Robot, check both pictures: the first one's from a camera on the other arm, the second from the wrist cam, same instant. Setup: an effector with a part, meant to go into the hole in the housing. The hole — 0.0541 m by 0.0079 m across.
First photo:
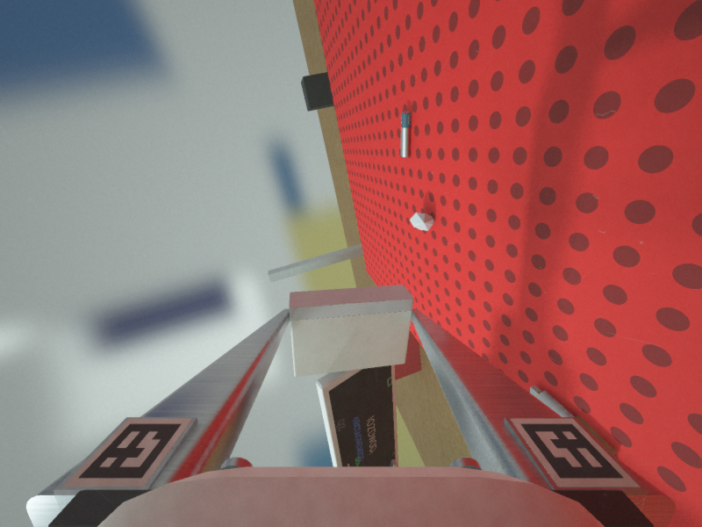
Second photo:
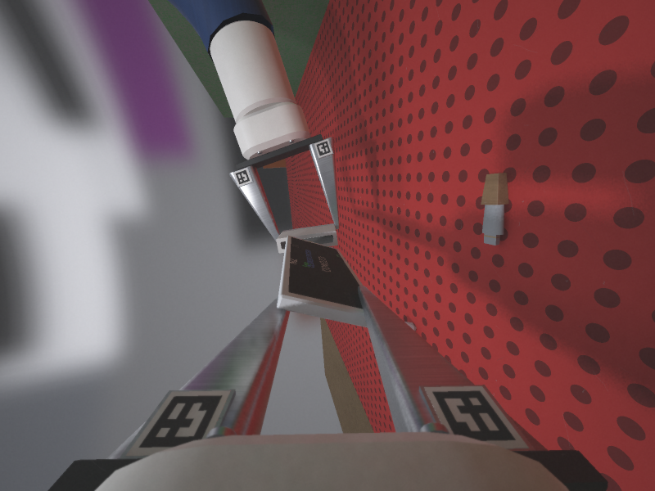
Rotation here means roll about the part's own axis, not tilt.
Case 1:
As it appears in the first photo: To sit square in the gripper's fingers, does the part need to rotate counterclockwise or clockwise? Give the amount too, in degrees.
clockwise, 18°
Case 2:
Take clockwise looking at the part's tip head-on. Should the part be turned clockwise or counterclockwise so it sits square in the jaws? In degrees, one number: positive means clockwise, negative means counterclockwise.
18
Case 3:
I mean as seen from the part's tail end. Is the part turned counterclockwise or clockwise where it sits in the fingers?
clockwise
